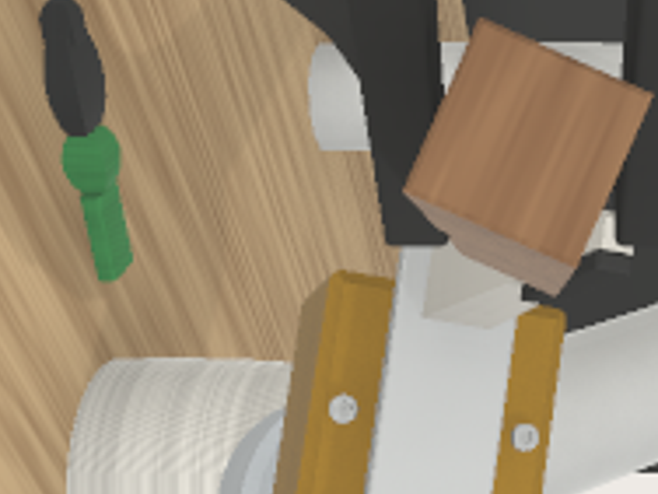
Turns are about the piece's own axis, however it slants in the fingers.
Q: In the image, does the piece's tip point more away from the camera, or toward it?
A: Away
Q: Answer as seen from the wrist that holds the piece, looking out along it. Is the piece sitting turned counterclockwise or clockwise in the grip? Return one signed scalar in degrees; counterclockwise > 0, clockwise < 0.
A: -24
